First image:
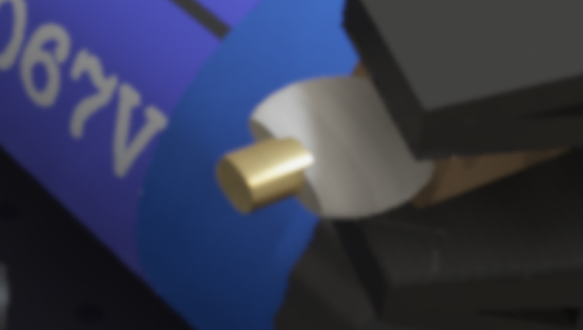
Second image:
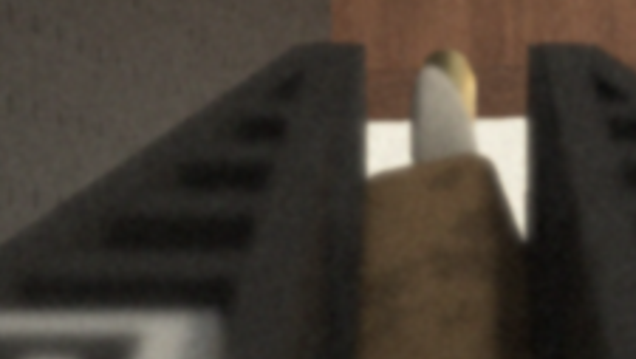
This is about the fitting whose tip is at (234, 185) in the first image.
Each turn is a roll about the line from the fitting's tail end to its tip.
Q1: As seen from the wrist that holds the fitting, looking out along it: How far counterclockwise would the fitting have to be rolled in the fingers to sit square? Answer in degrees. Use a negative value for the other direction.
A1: -16
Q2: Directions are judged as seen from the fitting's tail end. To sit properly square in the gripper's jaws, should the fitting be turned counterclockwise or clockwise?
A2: Clockwise
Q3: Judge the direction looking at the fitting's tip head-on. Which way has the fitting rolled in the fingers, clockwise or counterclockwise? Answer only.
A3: Clockwise
